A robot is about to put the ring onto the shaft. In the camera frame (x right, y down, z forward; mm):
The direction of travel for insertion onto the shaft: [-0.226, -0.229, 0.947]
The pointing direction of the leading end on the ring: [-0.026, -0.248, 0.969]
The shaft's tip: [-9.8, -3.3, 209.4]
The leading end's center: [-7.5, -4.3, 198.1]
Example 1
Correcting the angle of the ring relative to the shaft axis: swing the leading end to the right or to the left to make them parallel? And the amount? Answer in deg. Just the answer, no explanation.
12° left

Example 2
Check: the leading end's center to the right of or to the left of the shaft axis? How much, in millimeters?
0 mm

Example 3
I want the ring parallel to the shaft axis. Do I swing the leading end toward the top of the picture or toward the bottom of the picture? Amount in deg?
1° down

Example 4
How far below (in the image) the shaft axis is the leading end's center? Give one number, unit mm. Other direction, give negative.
-4
